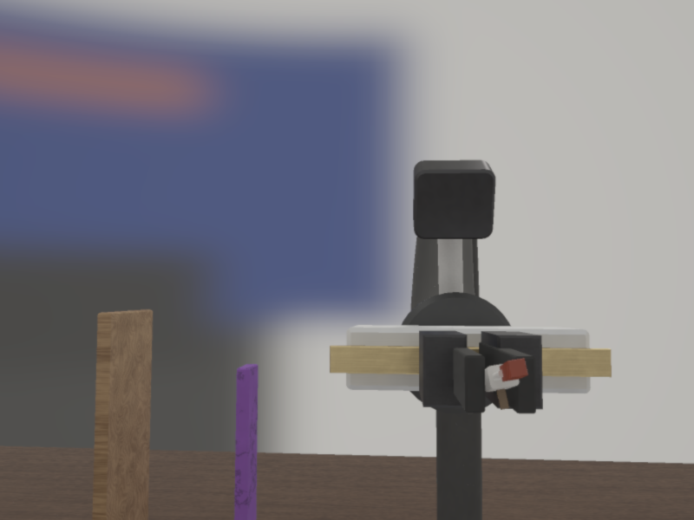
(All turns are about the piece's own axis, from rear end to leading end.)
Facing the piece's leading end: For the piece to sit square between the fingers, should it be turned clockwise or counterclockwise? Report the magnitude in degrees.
clockwise, 10 degrees

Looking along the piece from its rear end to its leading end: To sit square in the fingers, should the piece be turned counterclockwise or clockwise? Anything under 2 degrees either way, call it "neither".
counterclockwise

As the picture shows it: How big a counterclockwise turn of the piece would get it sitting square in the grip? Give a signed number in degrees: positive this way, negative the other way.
-10
